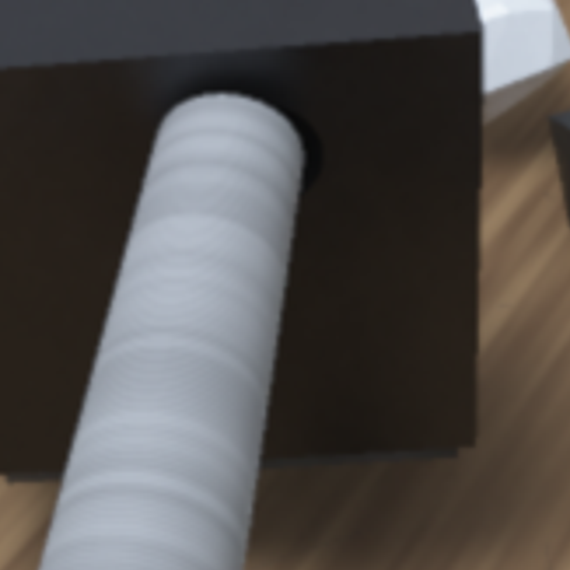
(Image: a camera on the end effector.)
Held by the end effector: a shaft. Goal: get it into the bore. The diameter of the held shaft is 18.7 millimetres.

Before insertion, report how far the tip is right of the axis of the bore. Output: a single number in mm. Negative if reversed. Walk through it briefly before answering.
Tip at [229, 152], bore at [251, 158]
Gap along the axis ≈ 2.9 mm
Pushed straight in, it lands at [228, 137]
Its miss has a component of 21.8 px left
Scale that way ≈ 7.7 px/mm
Offset = 21.8 / 7.7 = 2.8 mm
Final answer: -2.8

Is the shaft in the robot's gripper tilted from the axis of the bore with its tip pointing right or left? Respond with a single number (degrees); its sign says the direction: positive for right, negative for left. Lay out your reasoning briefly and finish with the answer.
Tip at [229, 152]
50 mm back along its center line: [159, 486]
If it were straight, that would be at [236, 486]
The difference has a component of 77.4 px left
At about 10.09 px/mm, that's 77.4 / 10.09 = 7.7 mm
Its back end leans asin(7.7 / 50) = 9° that way, so its tip points right
Final answer: 9

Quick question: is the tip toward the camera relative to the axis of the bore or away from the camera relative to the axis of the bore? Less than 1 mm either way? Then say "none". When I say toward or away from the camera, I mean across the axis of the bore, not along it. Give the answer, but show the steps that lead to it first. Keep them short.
Tip at [229, 152], bore at [251, 158]
Gap along the axis ≈ 2.9 mm
Pushed straight in, it lands at [228, 137]
Its miss has a component of 22.0 px toward the camera
Scale that way ≈ 5.85 px/mm
Offset = 22.0 / 5.85 = 3.8 mm
Final answer: toward
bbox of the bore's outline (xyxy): [179, 102, 323, 211]
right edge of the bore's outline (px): [324, 156]
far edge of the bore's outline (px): [252, 211]
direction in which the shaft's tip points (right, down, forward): [0.16, -0.58, 0.80]
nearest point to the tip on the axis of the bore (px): [252, 173]
